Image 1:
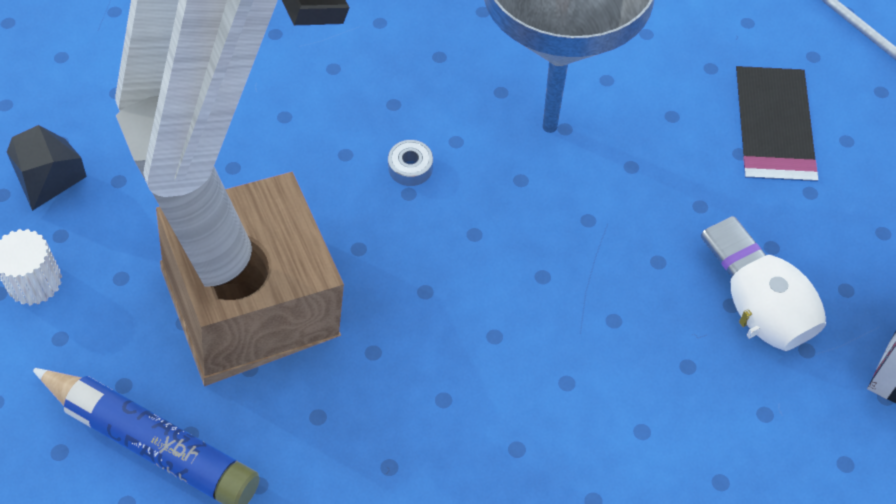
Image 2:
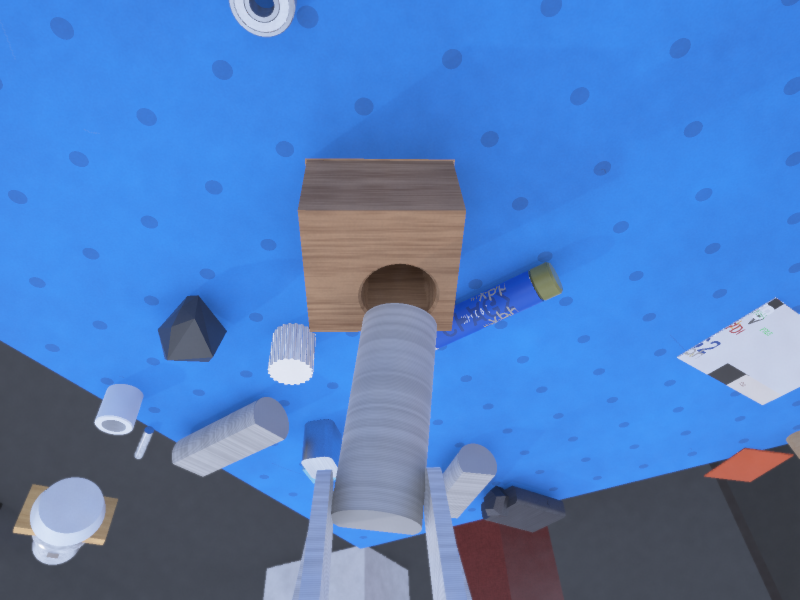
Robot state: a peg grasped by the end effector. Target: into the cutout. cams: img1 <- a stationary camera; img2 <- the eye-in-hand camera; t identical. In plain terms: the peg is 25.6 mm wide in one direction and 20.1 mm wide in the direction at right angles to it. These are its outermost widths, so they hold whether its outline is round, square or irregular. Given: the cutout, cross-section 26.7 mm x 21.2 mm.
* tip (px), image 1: [215, 255]
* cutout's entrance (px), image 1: [230, 266]
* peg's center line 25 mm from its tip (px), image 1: [191, 210]
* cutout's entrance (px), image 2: [398, 296]
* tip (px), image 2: [399, 325]
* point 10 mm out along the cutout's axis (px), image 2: [400, 315]
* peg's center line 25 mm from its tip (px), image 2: [391, 390]
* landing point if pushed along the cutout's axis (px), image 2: [398, 307]
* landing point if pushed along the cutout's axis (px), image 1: [215, 270]

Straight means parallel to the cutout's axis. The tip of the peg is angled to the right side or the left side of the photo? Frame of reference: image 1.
It is angled to the right side.

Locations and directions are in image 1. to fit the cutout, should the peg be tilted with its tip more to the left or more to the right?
left

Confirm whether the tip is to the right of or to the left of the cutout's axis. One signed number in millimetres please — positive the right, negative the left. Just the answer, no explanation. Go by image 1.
-5

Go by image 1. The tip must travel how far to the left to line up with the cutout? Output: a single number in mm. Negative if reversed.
-5

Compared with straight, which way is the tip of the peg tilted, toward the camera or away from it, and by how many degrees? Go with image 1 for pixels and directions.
Toward the camera, 4°

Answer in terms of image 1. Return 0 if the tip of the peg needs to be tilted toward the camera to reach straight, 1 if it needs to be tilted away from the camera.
1

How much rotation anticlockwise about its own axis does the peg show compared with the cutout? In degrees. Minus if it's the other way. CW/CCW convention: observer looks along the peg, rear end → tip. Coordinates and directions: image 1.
1

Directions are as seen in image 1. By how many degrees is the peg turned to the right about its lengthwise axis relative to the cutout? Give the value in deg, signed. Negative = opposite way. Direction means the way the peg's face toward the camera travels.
1

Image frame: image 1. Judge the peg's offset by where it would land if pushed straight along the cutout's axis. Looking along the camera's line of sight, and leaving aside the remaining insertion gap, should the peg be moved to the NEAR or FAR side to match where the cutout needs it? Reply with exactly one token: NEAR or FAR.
FAR
